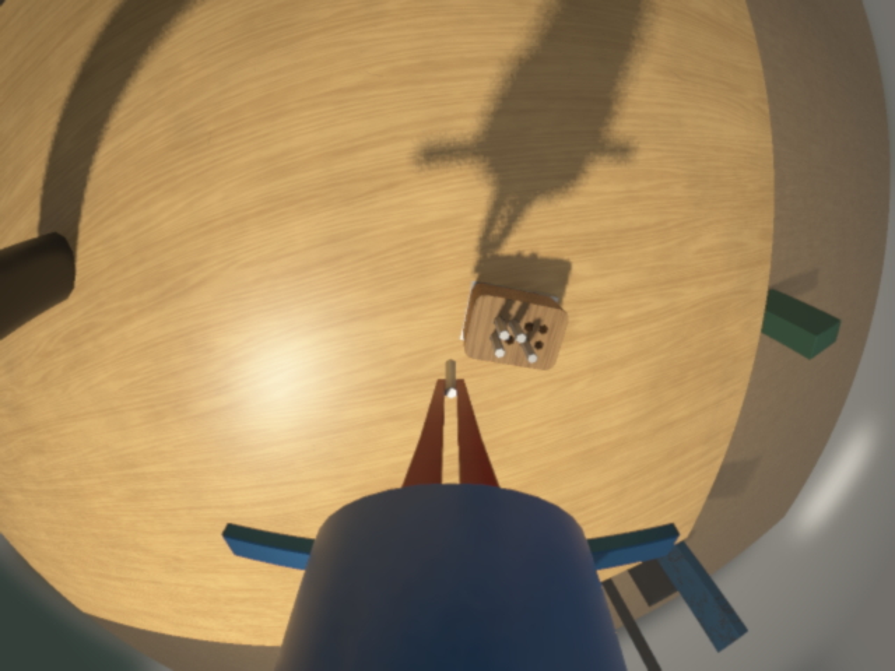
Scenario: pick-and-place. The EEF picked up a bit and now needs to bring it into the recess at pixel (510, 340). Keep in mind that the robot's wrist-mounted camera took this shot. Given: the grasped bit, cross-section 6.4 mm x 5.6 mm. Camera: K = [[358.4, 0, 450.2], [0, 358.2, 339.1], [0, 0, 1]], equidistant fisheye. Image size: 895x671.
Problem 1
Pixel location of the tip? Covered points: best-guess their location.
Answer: (450, 363)

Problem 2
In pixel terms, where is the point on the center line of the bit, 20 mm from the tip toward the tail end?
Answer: (450, 380)

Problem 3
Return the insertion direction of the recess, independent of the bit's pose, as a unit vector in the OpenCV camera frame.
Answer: [0.00, -0.37, 0.93]

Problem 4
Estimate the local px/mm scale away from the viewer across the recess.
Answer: 1.4

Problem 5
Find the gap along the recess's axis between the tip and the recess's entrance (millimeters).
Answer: 34.0

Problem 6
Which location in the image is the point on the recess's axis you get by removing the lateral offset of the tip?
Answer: (519, 362)

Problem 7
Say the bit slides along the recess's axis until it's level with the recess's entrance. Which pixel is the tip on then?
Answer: (450, 341)

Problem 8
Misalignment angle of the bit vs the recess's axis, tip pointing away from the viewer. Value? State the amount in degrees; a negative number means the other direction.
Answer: 0

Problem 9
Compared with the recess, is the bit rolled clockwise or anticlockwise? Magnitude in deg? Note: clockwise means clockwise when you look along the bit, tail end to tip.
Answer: Hard to tell from this view: probably between 7° clockwise and 29° anticlockwise. A closer look or another angle would help.
